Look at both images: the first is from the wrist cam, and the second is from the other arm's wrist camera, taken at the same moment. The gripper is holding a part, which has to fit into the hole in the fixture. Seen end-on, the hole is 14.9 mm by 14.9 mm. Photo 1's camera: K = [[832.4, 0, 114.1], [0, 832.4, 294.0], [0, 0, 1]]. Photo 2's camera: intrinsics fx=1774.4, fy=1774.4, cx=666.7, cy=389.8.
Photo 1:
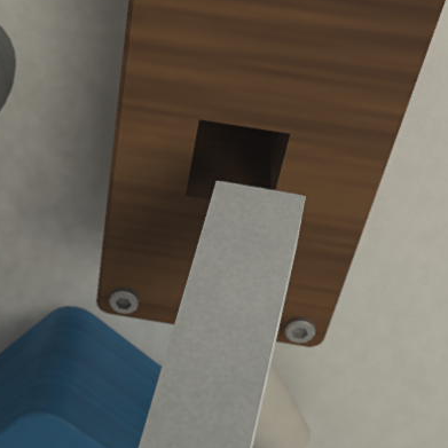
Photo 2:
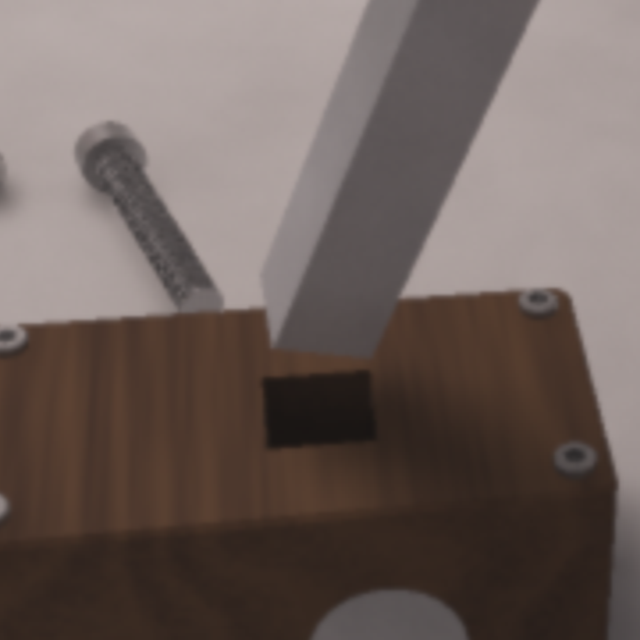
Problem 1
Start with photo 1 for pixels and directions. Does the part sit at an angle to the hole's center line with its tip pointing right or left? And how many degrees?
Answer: 10° right
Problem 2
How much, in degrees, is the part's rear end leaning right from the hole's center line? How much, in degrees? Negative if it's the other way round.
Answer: -10
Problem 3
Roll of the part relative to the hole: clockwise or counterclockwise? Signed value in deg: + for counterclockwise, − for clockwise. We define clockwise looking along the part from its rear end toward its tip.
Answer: 6
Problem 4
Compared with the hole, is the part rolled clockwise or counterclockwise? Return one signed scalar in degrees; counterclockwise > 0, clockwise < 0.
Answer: 6
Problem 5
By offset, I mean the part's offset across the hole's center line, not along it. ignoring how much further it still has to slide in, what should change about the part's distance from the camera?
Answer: make it closer
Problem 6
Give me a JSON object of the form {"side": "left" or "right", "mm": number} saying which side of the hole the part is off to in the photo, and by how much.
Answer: {"side": "right", "mm": 3.9}
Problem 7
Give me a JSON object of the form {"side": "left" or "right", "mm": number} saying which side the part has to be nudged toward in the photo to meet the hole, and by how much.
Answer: {"side": "left", "mm": 3.9}
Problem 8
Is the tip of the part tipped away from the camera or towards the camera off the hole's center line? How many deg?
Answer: 19° towards
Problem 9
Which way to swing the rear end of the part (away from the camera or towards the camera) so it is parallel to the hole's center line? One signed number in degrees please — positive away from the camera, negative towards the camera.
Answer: -19
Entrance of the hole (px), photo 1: [235, 165]
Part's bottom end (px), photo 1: [258, 211]
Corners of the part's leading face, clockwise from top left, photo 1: [222, 181], [300, 194], [292, 239], [220, 226]
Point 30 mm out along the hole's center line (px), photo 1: [229, 276]
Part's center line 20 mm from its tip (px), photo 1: [231, 318]
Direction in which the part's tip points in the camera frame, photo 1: [0.28, -0.83, 0.48]
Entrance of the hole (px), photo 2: [319, 408]
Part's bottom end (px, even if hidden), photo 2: [313, 320]
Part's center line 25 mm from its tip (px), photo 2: [372, 184]
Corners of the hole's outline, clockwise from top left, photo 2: [261, 377], [370, 369], [378, 440], [265, 450]
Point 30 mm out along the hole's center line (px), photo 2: [304, 229]
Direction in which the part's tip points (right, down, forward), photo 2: [-0.42, 0.65, 0.63]
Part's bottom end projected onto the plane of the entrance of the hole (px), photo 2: [319, 389]
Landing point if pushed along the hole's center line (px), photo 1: [259, 170]
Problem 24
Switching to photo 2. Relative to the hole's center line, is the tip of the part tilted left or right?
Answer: Left
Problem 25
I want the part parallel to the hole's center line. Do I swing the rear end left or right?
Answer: Left
